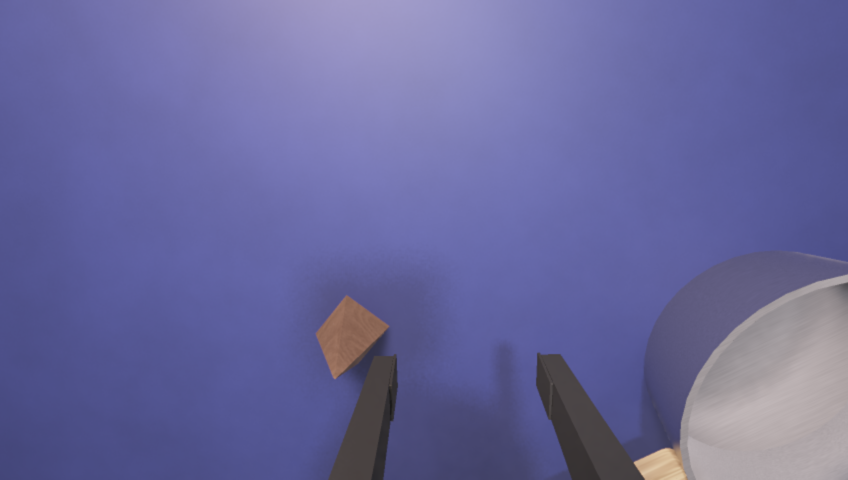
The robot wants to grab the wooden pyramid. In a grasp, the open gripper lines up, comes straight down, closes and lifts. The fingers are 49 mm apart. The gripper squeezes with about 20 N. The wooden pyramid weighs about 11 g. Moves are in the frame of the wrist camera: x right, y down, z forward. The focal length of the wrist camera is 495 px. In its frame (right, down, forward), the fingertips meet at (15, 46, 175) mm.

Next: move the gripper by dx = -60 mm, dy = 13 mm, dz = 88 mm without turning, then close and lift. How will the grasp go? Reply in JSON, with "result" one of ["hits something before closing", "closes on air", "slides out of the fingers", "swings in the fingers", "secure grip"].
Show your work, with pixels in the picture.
Open fingertips: (293, 351) and (385, 350)
Their height above the table: 29 mm
Way in: clear.
The fingers overlap it by 25 mm from their tips.
Width at the pads: 20 mm
Once gripped, the pads press on it about 20° from head-on.
Weight: about 11 g
Center of mass: (348, 340), 1 mm horizontally from the middle of where it's gripped
The pads can hold that.
Answer: {"result": "secure grip"}
